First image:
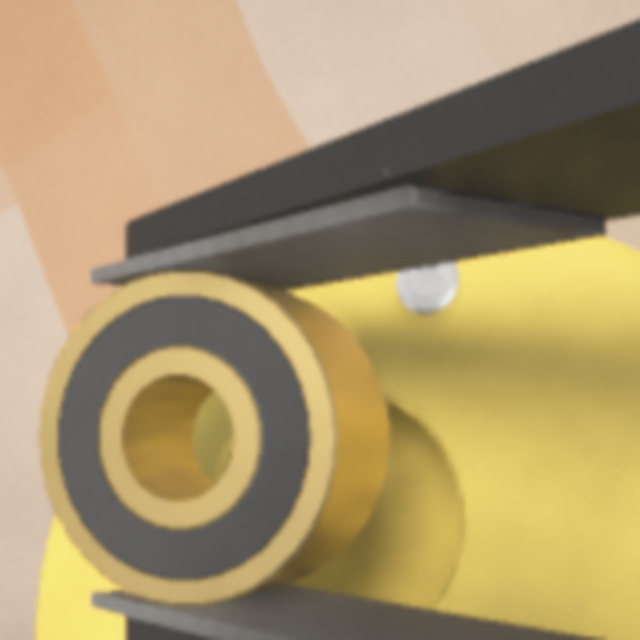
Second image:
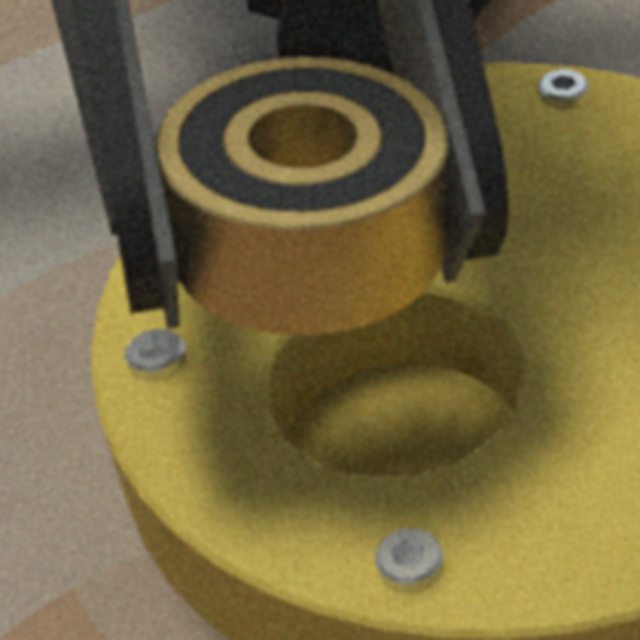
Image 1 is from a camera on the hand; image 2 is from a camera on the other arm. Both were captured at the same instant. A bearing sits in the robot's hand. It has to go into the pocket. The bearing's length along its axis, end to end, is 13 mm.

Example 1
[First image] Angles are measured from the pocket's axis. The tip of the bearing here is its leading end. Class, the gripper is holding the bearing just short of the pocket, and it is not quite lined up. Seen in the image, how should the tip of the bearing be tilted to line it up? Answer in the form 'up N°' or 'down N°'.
down 4.4°
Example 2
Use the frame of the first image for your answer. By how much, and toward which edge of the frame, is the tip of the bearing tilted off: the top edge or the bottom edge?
4.4° toward the top edge
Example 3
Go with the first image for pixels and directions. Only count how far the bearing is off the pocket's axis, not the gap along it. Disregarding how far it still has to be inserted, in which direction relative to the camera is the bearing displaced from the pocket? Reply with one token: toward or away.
away
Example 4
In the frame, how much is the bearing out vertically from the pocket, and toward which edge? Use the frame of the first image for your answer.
7.1 mm, toward the top edge
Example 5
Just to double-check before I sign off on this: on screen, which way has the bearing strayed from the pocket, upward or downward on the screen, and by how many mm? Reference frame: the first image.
Upward, 7.1 mm
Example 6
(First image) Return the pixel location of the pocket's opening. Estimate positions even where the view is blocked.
(328,518)
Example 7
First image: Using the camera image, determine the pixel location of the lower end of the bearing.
(243,437)
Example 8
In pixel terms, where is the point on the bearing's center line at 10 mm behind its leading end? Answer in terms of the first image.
(194,437)
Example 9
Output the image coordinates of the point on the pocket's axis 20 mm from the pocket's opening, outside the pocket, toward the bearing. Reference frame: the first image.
(251,514)
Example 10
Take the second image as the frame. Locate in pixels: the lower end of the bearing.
(308,241)
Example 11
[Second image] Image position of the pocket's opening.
(393,374)
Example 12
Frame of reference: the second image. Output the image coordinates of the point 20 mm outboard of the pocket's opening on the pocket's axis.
(378,244)
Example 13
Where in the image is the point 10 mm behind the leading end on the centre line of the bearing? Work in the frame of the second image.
(304,163)
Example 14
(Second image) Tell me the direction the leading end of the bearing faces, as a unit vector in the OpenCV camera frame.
[-0.05, 0.74, 0.67]
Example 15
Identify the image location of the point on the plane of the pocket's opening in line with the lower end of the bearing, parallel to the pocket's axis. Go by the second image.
(332,389)
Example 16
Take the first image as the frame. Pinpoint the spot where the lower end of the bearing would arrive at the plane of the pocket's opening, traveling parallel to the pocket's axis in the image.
(329,453)
